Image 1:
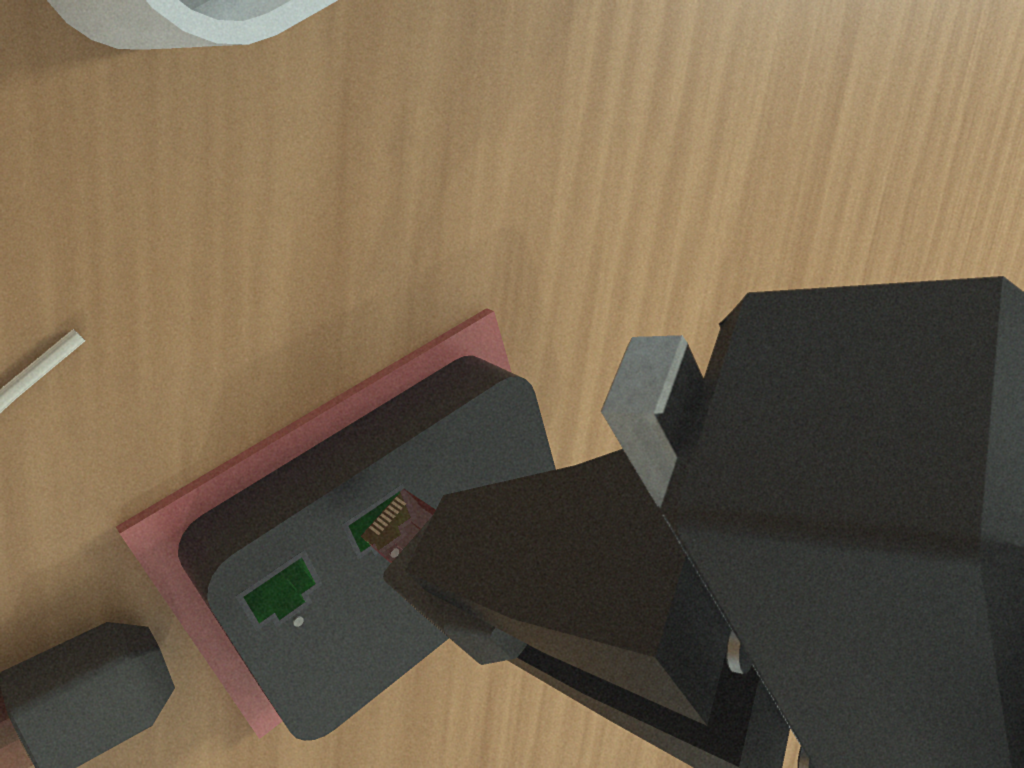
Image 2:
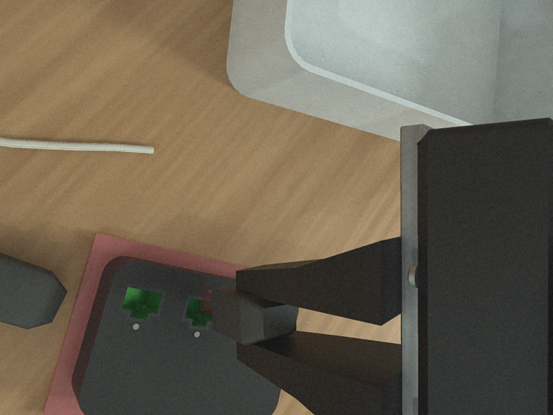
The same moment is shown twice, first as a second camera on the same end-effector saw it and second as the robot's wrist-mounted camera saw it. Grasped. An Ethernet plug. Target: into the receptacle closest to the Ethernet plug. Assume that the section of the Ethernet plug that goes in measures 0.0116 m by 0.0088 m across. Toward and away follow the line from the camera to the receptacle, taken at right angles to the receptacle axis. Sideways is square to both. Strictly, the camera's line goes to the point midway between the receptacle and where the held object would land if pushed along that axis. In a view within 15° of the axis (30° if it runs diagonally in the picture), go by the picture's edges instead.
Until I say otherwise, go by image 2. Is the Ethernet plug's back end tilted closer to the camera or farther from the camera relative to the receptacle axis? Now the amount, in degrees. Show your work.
Tip at (215, 298)
30 mm back along its center line: (261, 314)
If it were straight, that would be at (258, 318)
The difference has a component of 0.8 px farther from the camera
At about 2.86 px/mm, that's 0.8 / 2.86 = 0.3 mm
Its back end leans asin(0.3 / 30) = 1° that way, so its tip points closer to the camera
So: farther, 1 degree
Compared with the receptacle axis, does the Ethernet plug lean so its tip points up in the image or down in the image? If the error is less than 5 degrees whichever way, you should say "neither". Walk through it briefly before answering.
Tip at (215, 298)
30 mm back along its center line: (261, 314)
If it were straight, that would be at (258, 318)
The difference has a component of 5.2 px up in the image
At about 3.51 px/mm, that's 5.2 / 3.51 = 1.5 mm
Its back end leans asin(1.5 / 30) = 3° that way, so its tip points down in the image
So: neither
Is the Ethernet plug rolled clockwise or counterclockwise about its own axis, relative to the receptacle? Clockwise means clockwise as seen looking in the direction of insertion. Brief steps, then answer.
Across its tip, its midline runs from (215, 286) to (216, 311)
Matched to the receptacle, that would run from (218, 286) to (212, 311)
So it's rolled about 17° counterclockwise
So: counterclockwise
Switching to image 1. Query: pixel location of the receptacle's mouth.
(380, 521)
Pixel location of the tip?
(391, 521)
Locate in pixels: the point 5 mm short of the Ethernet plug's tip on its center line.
(405, 531)
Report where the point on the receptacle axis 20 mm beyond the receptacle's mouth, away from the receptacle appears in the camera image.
(434, 567)
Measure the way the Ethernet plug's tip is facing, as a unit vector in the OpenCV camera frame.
[-0.62, -0.25, 0.75]
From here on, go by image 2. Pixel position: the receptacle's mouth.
(202, 310)
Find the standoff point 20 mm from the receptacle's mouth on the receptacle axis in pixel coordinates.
(226, 323)
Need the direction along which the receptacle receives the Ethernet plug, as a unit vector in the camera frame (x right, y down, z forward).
[-0.53, -0.02, 0.85]
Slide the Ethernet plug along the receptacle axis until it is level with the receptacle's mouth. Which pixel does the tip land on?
(205, 293)
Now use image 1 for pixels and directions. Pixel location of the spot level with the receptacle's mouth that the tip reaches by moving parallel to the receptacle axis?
(367, 501)
